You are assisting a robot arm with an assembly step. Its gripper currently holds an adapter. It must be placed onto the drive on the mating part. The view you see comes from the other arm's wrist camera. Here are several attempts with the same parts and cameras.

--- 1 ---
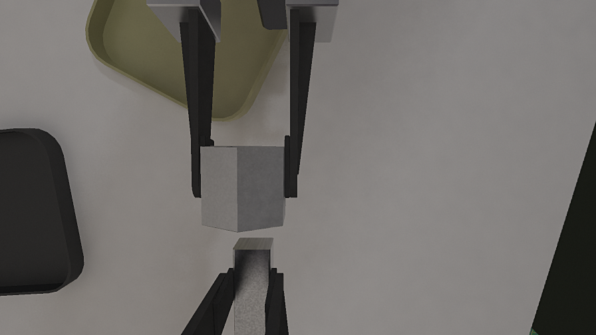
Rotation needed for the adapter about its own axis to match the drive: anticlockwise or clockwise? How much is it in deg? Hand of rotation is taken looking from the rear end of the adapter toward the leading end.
0°
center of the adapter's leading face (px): (246, 219)
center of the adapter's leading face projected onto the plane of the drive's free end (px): (246, 245)

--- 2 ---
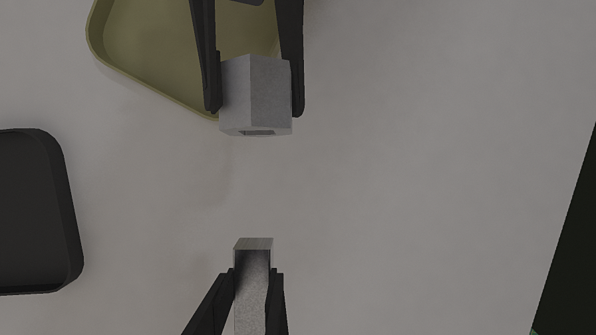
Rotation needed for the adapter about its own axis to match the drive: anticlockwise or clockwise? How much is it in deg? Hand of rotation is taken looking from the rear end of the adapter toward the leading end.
anticlockwise, 1°
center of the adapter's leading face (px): (257, 132)
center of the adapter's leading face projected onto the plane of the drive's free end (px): (259, 231)
